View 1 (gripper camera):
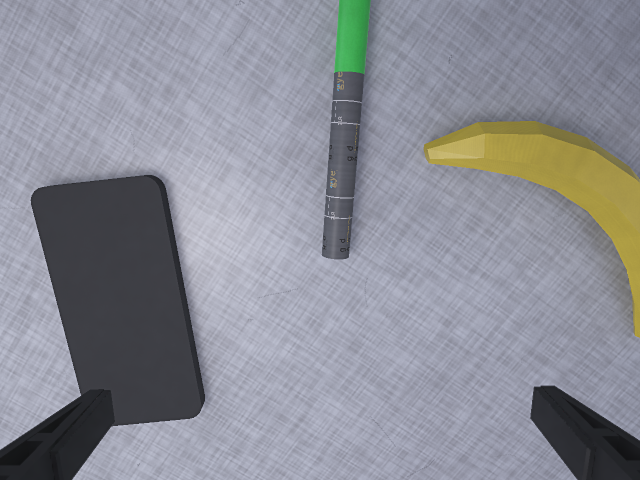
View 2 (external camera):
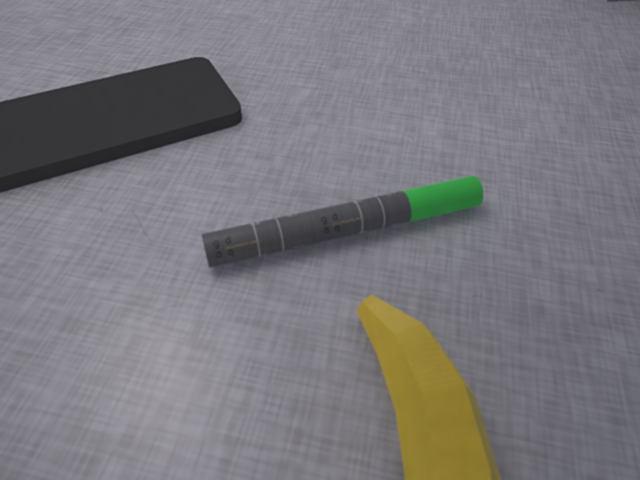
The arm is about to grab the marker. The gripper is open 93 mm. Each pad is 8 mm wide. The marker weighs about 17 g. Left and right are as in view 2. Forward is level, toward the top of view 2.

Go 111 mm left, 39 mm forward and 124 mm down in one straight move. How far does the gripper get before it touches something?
All the way
